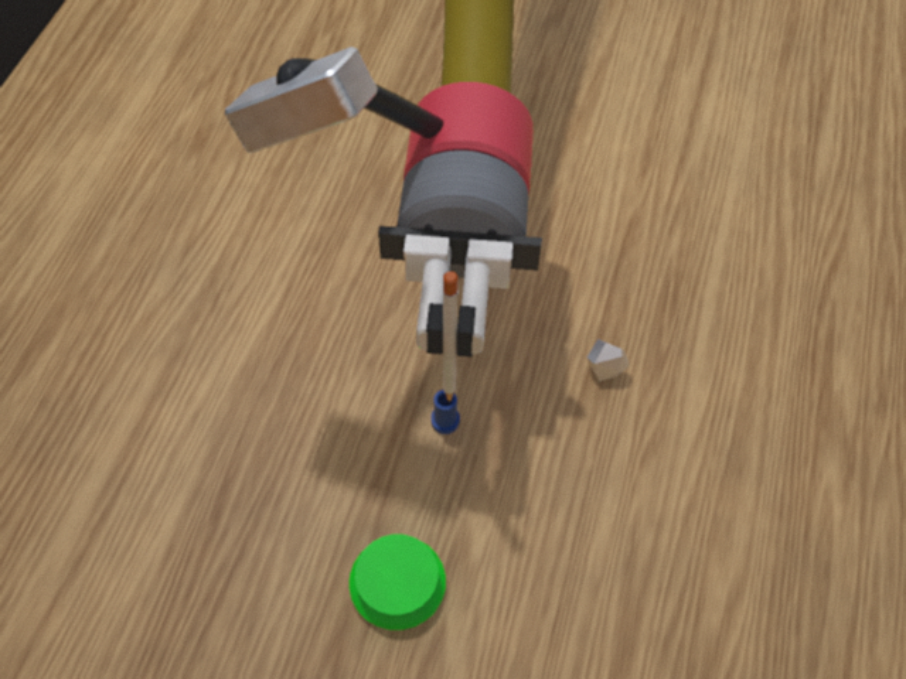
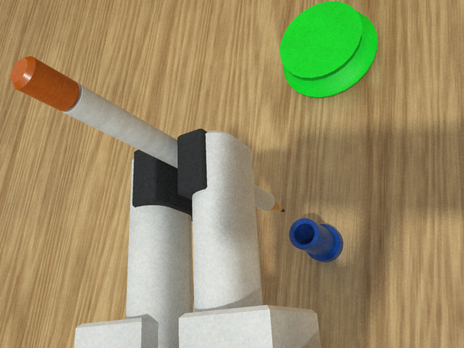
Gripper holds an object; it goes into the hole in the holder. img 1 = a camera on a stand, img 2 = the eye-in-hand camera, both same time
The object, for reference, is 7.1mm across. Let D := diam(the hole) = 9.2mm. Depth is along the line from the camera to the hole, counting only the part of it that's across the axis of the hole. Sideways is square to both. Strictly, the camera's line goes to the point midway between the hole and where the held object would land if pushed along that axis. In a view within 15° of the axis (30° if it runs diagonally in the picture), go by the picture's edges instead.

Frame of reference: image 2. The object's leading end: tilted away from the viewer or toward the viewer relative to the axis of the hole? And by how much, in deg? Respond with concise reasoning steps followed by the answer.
If it were straight, the object would be seen about 28° from end-on
It's seen about 28° from end-on
Its rear end leans 28 - 28 = 0°
Final answer: 0 degrees

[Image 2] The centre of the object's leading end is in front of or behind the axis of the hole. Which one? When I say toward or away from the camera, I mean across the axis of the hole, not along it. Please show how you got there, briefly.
Image 2: leading end at [284, 211], hole at [303, 233]
Image 1: leading end at [449, 402], hole at [445, 399]
Let g be the gap along the axis, d the offset away from image 2's camera, and s the offset downward in image 2
s ≈ -4.8 mm
In image 2 it looks 11.2 mm out along the axis: 0.41 g + 0.91 d + 0.03 s = 11.2
In image 1 it looks -1.6 mm out along the axis: 0.48 g - 0.57 d + 0.67 s = -1.6
Solving: g = 11.8 mm, d = 7.1 mm
Final answer: behind

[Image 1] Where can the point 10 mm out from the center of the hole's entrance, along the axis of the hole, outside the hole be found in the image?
[445, 391]

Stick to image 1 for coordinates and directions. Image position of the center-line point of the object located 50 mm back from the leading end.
[449, 356]

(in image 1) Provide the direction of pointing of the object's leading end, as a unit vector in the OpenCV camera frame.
[-0.01, 0.54, 0.84]

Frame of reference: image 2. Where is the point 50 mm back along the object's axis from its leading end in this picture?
[220, 177]

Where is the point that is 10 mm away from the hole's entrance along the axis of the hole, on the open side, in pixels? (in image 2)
[294, 229]

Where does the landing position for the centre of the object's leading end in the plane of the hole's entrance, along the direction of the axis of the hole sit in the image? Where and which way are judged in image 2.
[295, 217]

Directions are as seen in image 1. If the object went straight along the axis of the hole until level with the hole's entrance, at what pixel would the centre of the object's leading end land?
[449, 412]

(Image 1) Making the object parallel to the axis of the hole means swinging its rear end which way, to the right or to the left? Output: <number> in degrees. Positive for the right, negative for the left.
0

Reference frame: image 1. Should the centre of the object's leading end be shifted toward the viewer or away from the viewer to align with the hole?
away

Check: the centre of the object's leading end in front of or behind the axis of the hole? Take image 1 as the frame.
in front
